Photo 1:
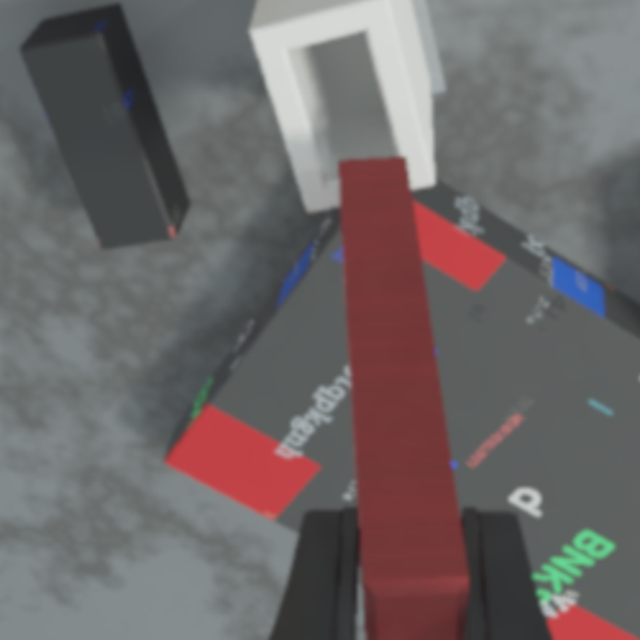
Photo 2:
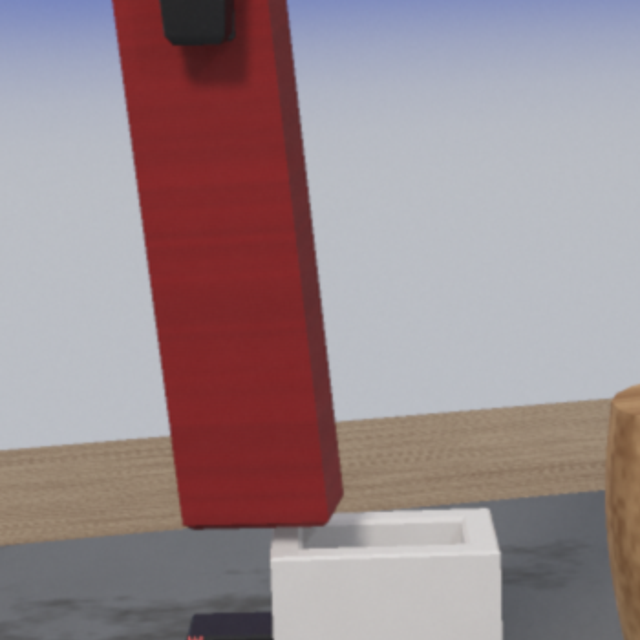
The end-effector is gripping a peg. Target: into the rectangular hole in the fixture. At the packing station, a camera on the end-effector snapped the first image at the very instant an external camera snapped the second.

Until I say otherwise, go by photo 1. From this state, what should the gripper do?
Tilt the peg's rear end 4.5° left and 3.2° toward the camera, pivoting on its tip. Roll it 12.8° counterclockwise, as seen from its rear end. Move the peg 5.6 mm left and 16.1 mm toward the camera. Then slide it straight in.
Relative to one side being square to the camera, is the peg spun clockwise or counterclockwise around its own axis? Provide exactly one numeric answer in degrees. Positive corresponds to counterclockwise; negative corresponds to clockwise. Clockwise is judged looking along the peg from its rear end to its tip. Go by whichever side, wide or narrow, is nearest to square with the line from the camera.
-3.6
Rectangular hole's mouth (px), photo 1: [344, 111]
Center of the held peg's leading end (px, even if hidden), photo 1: [373, 212]
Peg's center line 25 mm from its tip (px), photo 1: [382, 305]
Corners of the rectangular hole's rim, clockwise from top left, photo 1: [286, 51], [364, 31], [400, 167], [326, 184]
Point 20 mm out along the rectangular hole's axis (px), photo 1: [339, 170]
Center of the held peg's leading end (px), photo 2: [264, 517]
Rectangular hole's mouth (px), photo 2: [382, 532]
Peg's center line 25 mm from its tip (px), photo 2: [244, 354]
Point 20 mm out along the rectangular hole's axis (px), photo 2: [378, 399]
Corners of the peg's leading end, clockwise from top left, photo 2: [207, 509], [335, 505], [323, 526], [193, 530]
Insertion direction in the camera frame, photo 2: [0.05, 0.97, 0.25]
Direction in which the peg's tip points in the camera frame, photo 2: [0.13, 0.95, 0.30]
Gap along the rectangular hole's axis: 2.9 mm
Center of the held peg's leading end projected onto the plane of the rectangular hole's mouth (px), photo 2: [265, 536]
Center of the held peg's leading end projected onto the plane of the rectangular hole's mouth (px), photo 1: [373, 203]
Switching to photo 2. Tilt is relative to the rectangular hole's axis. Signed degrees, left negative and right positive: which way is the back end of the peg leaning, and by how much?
-4.4°
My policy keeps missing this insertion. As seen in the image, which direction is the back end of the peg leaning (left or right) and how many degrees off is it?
Left, 4.4 degrees
